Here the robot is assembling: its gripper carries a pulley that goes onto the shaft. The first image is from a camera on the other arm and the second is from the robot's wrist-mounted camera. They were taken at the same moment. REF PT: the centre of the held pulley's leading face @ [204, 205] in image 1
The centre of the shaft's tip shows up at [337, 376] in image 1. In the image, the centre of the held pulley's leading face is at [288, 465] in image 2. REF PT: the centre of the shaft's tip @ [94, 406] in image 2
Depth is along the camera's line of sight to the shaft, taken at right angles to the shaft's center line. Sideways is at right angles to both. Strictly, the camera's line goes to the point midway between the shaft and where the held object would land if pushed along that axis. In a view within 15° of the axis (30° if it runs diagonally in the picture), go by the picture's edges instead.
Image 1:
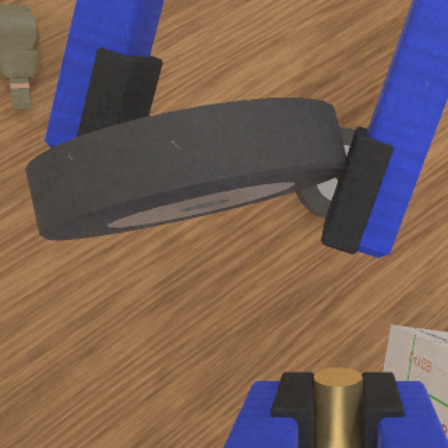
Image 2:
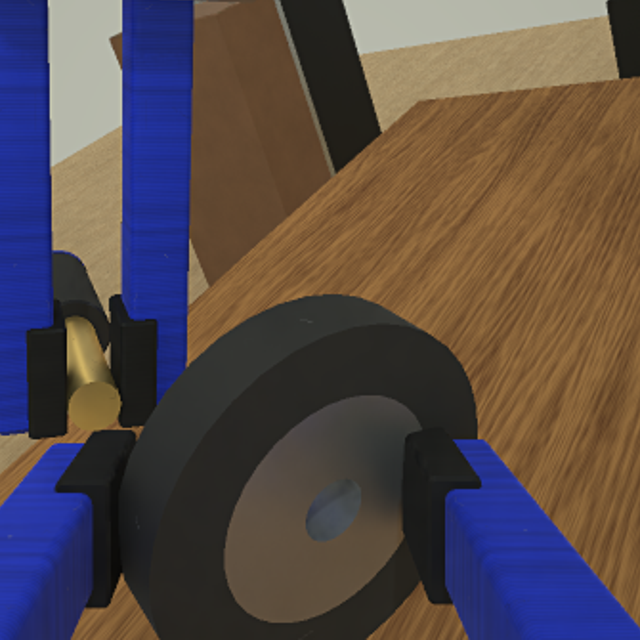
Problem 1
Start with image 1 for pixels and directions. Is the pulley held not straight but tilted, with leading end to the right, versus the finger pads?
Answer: yes
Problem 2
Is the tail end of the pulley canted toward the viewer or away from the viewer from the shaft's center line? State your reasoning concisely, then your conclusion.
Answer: If it were straight, the pulley would be seen about 84° from end-on
It's seen about 95° from end-on
Its tail end leans 95 - 84 = 11° away from the viewer, so its leading end points toward the viewer
=> away
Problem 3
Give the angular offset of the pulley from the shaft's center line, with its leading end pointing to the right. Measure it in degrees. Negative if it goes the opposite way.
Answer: 13
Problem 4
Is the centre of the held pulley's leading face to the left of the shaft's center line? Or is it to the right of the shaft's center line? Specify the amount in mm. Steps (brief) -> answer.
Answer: Leading end at [204, 205], shaft at [337, 376]
Gap along the axis ≈ 34.3 mm
Pushed straight on, it lands at [208, 379]
Its miss has a component of 129.8 px to the left
Scale that way ≈ 5.1 px/mm
Offset = 129.8 / 5.1 = 25.5 mm
=> left, 25.5 mm
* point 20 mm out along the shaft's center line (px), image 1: [337, 277]
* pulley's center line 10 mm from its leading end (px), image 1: [193, 155]
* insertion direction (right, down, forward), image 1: [0.00, 1.00, 0.08]
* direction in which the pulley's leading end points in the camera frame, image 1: [0.24, 0.97, -0.06]
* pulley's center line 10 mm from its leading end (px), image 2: [325, 502]
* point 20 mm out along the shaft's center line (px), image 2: [109, 454]
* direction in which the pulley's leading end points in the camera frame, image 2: [-0.54, -0.26, 0.80]
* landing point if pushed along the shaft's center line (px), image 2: [228, 385]
